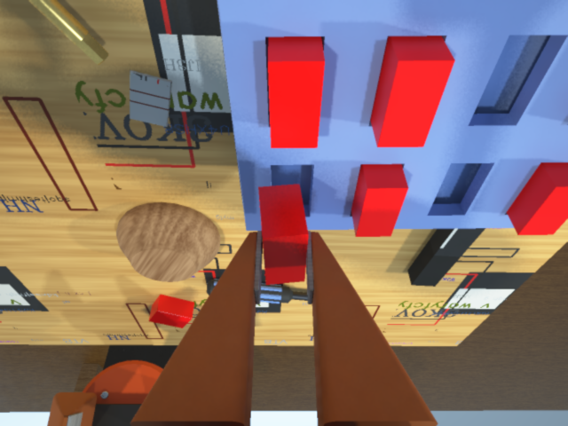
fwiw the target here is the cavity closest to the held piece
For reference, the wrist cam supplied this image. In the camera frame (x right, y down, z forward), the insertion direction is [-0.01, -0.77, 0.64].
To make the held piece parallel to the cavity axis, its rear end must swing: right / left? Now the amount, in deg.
Left, 5°
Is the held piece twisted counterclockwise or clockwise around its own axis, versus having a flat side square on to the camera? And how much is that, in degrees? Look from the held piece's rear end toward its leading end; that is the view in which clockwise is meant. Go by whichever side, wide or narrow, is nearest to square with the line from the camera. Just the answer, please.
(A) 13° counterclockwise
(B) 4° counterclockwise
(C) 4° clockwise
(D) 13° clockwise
C
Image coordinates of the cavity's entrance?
(291, 192)
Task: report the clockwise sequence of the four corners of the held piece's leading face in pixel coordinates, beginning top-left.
(258, 186), (299, 183), (297, 233), (261, 236)
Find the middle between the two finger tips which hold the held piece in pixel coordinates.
(284, 238)
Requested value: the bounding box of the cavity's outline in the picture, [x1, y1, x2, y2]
[270, 164, 314, 217]
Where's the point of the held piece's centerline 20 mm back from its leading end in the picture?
(284, 252)
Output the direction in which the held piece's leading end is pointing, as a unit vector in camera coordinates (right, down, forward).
[-0.10, -0.76, 0.65]
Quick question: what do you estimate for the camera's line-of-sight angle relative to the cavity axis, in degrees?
48°
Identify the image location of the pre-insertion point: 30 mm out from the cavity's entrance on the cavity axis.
(293, 252)
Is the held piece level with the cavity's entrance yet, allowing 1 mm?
No
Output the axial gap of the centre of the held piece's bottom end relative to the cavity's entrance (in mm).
10.5 mm
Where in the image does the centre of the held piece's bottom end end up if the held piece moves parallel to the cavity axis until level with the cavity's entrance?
(279, 192)
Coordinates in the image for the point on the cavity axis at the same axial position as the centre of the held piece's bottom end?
(292, 212)
